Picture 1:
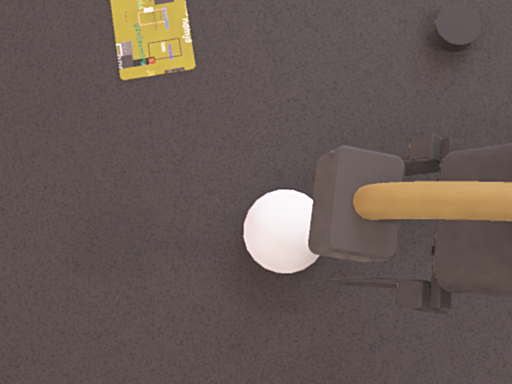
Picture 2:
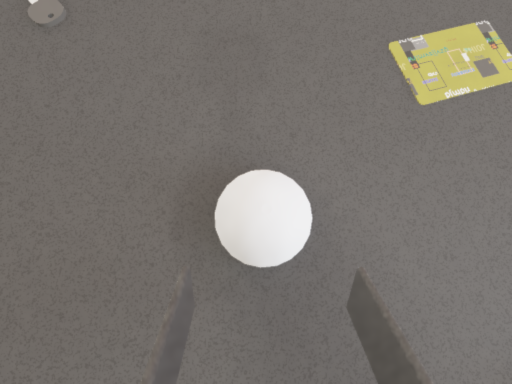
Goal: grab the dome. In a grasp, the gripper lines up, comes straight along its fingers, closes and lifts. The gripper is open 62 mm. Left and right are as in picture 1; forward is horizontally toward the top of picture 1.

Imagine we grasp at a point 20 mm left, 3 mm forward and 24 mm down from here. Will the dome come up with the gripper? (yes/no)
no
